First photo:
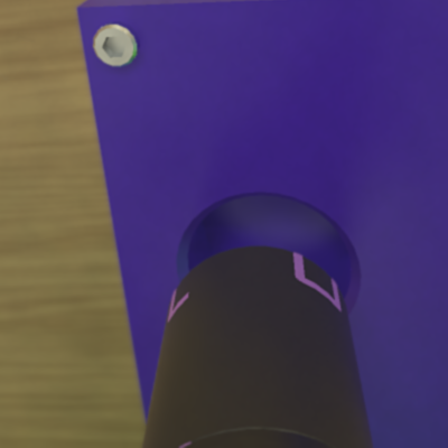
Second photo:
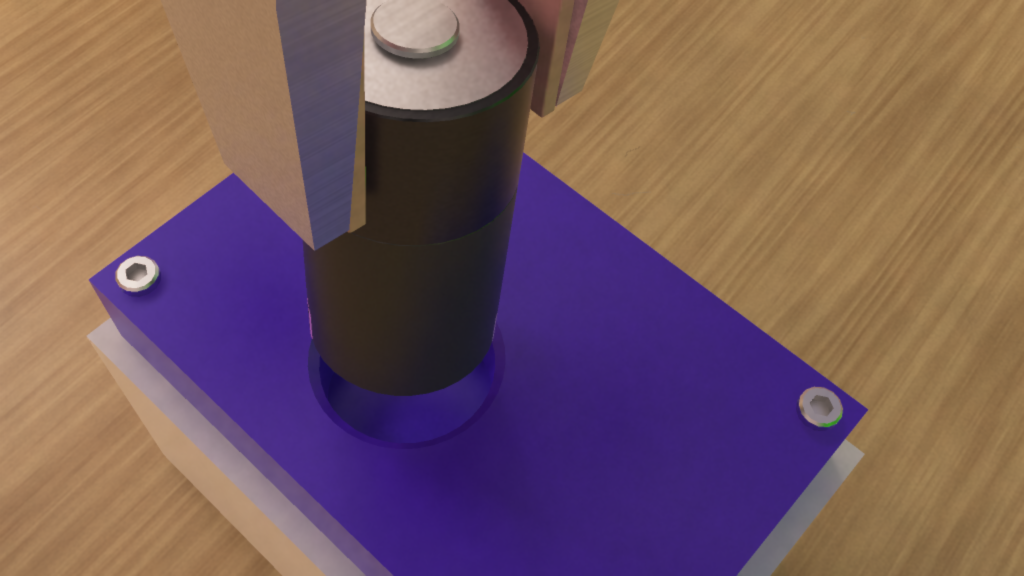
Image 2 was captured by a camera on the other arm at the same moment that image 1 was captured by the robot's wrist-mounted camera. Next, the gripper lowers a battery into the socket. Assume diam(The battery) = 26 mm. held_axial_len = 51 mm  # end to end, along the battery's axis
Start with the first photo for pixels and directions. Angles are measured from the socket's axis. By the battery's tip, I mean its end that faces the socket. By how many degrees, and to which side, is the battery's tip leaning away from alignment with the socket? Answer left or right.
7 degrees, left

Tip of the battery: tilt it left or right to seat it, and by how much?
Right by 7°

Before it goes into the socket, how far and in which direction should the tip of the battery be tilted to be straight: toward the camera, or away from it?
4° toward the camera
